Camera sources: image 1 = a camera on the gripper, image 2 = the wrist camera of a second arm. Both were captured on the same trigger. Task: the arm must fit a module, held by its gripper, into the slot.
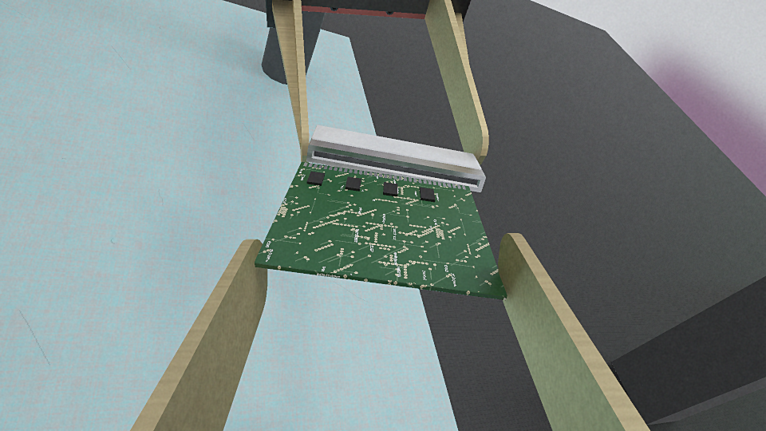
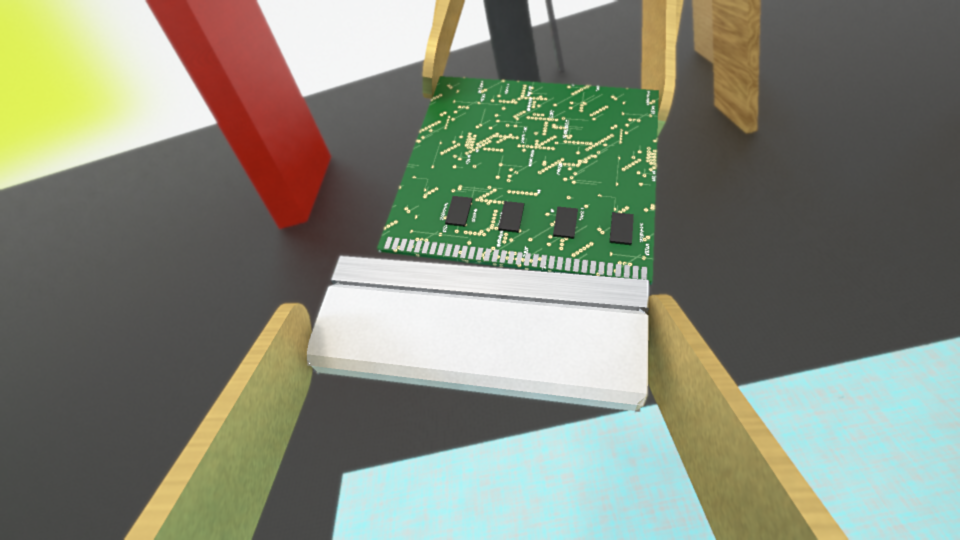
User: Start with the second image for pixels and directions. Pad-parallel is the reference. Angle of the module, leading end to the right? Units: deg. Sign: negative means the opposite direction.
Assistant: -2
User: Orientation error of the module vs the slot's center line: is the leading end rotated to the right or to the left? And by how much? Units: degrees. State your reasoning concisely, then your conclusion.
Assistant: Leading end at (508, 266)
50 mm back along its center line: (537, 127)
If it were straight, that would be at (532, 124)
The difference has a component of 4.6 px to the right
At about 3.4 px/mm, that's 4.6 / 3.4 = 1.4 mm
Its rear end leans asin(1.4 / 50) = 2° that way, so its leading end points to the left
=> 2 degrees left
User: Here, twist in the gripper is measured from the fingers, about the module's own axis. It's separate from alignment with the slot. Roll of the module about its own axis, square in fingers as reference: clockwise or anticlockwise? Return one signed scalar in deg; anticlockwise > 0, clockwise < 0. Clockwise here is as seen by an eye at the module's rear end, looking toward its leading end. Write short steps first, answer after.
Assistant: Across its leading end, its midline runs from (382, 251) to (646, 283)
Square in the fingers, that would run from (379, 238) to (640, 295)
So it's rolled about 10° clockwise
=> -10
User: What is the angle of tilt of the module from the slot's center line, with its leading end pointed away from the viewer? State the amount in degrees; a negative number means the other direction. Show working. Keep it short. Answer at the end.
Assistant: Leading end at (508, 266)
50 mm back along its center line: (537, 127)
If it were straight, that would be at (532, 124)
The difference has a component of 1.8 px away from the viewer
At about 2.57 px/mm, that's 1.8 / 2.57 = 0.7 mm
Its rear end leans asin(0.7 / 50) = 1° that way, so its leading end points toward the viewer
=> -1
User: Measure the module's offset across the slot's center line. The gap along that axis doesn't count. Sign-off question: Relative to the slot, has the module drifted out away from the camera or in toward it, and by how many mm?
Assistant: Out away from the camera, 1.0 mm
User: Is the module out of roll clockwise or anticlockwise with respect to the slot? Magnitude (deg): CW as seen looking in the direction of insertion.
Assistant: 2 degrees anticlockwise
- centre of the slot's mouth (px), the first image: (397, 169)
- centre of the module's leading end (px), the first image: (385, 175)
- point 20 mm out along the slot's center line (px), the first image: (399, 189)
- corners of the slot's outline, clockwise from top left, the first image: (316, 152), (476, 180), (475, 185), (315, 157)
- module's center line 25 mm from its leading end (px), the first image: (384, 204)
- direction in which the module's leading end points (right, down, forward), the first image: [0.02, -0.49, 0.87]
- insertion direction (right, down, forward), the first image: [-0.01, -0.48, 0.88]
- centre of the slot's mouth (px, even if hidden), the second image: (487, 275)
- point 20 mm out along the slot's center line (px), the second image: (499, 211)
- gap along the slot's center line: 4.4 mm
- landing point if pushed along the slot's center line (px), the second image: (506, 281)
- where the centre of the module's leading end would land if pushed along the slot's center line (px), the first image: (385, 171)
